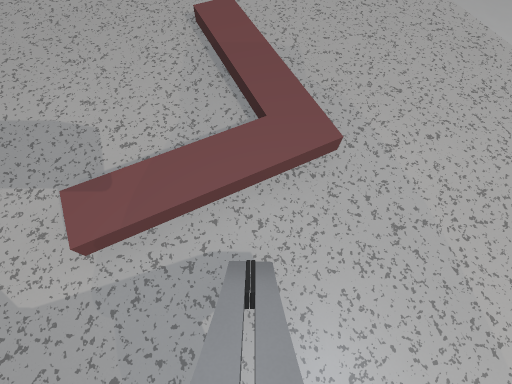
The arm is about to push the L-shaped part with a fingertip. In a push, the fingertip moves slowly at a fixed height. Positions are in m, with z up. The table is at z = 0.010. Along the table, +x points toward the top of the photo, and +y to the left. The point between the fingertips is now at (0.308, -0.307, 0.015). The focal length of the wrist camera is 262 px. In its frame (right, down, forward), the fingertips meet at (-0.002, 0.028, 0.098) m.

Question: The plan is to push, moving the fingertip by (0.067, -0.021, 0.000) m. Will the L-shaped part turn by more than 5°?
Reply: Yes
